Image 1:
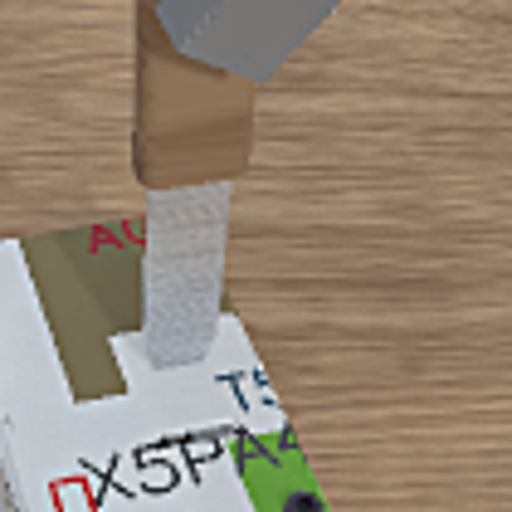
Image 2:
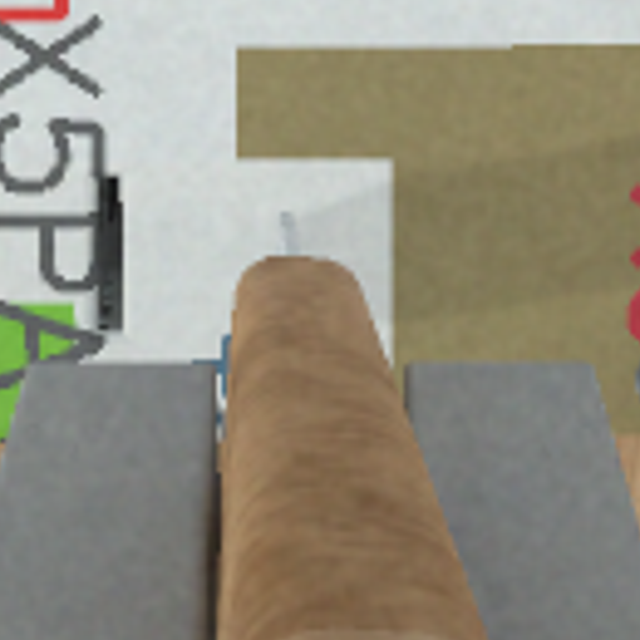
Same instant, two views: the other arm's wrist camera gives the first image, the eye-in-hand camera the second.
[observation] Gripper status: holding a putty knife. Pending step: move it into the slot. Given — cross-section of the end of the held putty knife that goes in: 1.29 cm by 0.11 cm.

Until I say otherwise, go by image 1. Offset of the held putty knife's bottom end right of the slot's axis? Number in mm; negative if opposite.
-5.0

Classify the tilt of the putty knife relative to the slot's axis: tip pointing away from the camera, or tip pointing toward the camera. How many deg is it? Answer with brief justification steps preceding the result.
Tip at (178, 365)
50 mm back along its center line: (191, 154)
If it were straight, that would be at (209, 147)
The difference has a component of 9.1 px toward the camera
At about 4.26 px/mm, that's 9.1 / 4.26 = 2.1 mm
Its back end leans asin(2.1 / 50) = 2° that way, so its tip points away from the camera
=> Away, 2 degrees

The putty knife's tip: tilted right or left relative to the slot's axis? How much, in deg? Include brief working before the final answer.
Tip at (178, 365)
50 mm back along its center line: (191, 154)
If it were straight, that would be at (209, 147)
The difference has a component of 16.3 px left
At about 6.79 px/mm, that's 16.3 / 6.79 = 2.4 mm
Its back end leans asin(2.4 / 50) = 3° that way, so its tip points right
=> Right, 3 degrees

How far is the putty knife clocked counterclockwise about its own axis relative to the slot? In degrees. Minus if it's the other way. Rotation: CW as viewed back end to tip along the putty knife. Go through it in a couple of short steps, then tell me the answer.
Across its tip, its midline runs from (154, 369) to (202, 361)
Matched to the slot, that would run from (154, 371) to (201, 360)
So it's rolled about 4° clockwise
=> -4

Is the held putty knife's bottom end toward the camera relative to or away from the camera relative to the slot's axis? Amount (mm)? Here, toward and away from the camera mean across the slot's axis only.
Away, 14.1 mm

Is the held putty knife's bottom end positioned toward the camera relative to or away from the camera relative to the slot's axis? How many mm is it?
Away, 14.1 mm

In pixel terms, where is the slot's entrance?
(196, 433)

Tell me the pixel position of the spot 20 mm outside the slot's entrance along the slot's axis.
(209, 357)

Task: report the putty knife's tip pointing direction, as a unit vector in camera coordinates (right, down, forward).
[-0.02, 0.58, 0.81]

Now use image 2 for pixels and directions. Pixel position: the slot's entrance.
(108, 255)

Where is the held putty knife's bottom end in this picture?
(278, 273)

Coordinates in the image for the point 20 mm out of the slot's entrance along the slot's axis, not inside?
(98, 308)

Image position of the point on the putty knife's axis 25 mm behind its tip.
(284, 323)

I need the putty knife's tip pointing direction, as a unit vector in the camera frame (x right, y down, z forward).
[-0.03, -0.05, 1.00]

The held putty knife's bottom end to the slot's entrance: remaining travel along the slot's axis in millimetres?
0.4 mm

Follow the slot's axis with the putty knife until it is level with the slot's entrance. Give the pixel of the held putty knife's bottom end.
(278, 272)

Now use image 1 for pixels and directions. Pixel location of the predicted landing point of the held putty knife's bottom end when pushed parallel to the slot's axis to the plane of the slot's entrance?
(178, 367)
